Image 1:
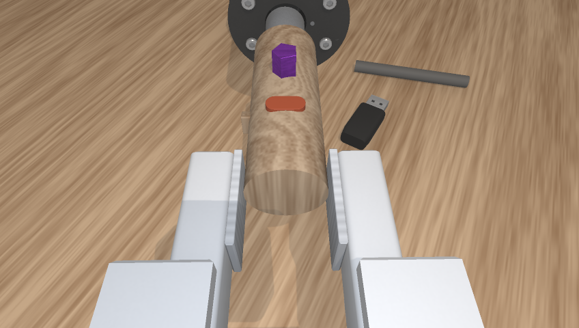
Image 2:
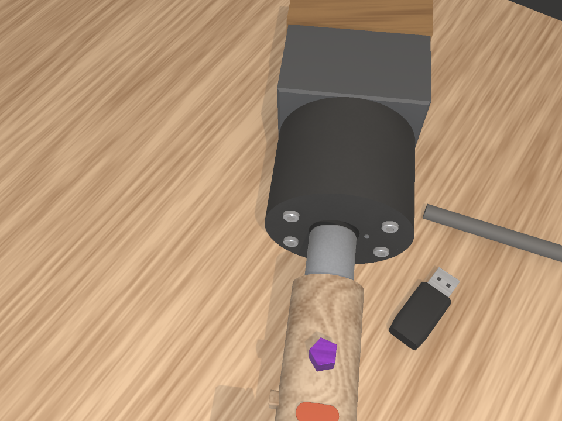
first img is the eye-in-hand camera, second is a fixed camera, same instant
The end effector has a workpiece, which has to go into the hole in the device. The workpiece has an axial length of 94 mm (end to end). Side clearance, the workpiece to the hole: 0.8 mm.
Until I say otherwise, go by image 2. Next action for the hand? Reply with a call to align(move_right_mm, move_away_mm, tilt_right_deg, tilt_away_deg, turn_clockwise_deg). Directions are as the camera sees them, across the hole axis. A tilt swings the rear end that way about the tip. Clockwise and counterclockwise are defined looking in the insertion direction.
align(0.3, 0.6, 0, 0, 0)
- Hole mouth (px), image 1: (285, 23)
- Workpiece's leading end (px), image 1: (285, 24)
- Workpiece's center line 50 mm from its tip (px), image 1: (285, 97)
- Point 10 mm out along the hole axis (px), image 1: (285, 35)
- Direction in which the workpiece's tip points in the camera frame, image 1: [-0.01, -0.79, 0.61]
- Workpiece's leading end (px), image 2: (333, 235)
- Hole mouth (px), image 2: (334, 232)
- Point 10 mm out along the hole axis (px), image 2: (331, 255)
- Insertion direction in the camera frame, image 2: [0.13, -0.86, 0.49]
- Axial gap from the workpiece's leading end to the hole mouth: 1.6 mm
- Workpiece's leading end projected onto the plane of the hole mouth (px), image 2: (333, 231)
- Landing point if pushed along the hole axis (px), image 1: (285, 22)
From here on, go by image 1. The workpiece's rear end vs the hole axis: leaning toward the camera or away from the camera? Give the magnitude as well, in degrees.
0°
